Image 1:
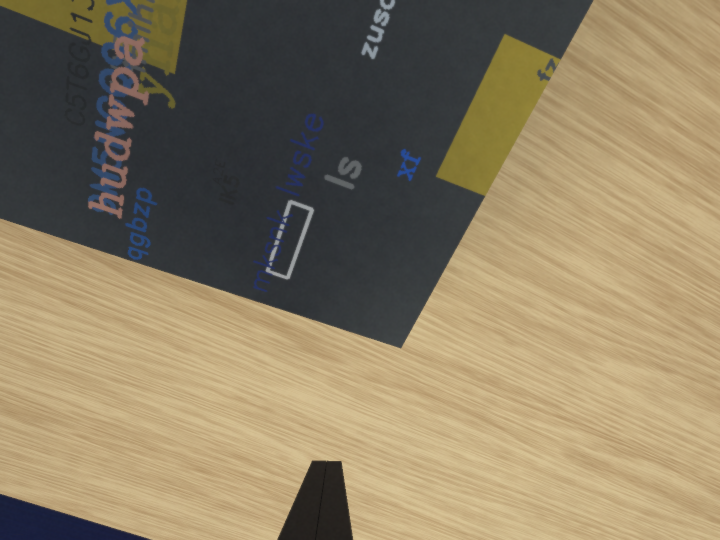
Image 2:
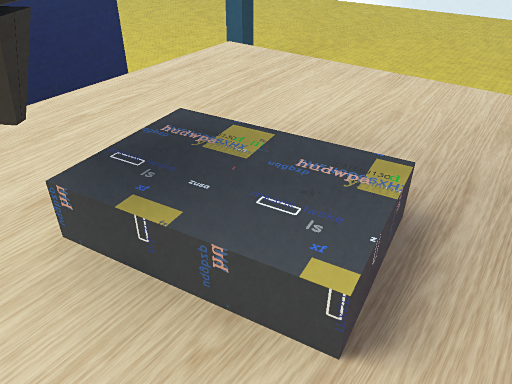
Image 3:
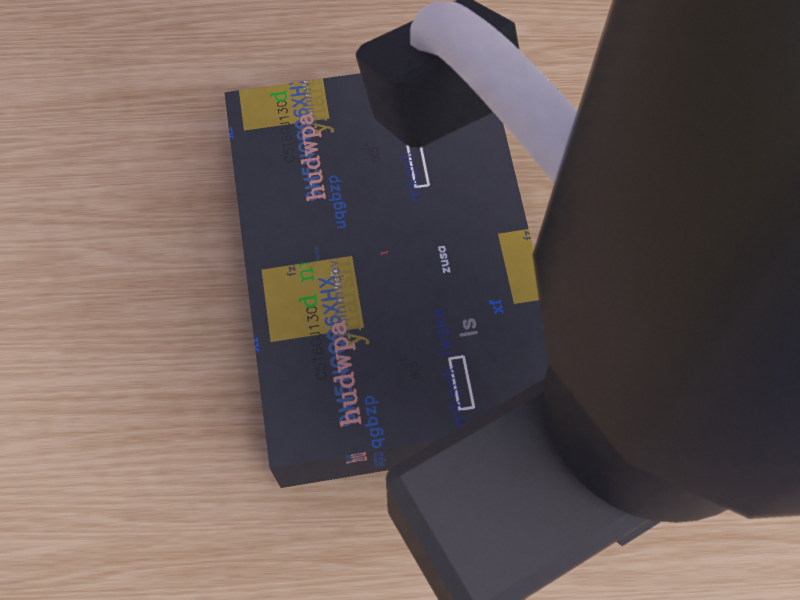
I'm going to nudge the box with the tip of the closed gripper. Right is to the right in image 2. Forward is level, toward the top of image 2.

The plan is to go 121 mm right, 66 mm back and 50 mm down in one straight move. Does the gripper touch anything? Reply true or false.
true
